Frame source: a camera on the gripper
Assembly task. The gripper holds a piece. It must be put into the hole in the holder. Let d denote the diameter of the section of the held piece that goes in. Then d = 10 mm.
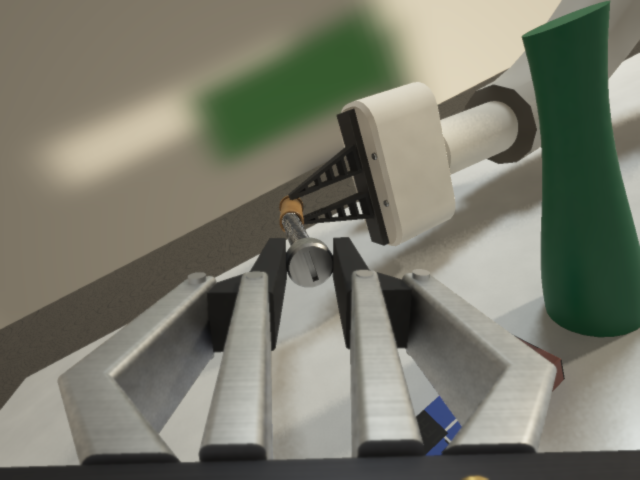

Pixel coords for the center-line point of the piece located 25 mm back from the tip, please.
x=296, y=233

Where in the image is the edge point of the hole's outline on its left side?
x=281, y=222

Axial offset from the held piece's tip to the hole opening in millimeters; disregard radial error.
Hard to tell when looking along the axis: roughly 0 to 18 mm. A look from the side would help.

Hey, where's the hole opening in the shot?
x=291, y=222

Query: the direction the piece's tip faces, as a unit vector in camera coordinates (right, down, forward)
[-0.20, -0.31, 0.93]

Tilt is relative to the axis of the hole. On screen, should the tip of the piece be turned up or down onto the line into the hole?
down

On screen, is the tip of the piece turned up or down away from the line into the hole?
up

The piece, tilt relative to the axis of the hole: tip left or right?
Left

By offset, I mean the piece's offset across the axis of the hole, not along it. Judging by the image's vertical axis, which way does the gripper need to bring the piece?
Down

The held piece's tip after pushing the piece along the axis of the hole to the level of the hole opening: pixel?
x=290, y=219

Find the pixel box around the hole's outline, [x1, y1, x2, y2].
[281, 213, 301, 231]

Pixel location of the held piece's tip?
x=290, y=220

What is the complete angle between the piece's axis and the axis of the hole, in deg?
7.2
